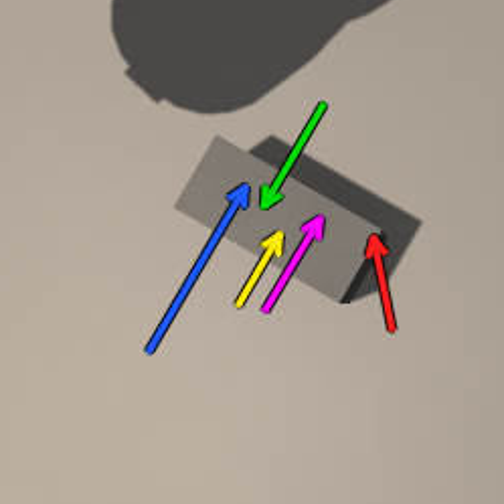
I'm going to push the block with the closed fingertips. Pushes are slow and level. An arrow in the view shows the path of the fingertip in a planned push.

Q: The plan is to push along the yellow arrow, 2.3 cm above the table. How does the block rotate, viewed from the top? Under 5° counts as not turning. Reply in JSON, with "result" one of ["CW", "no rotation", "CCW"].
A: {"result": "no rotation"}
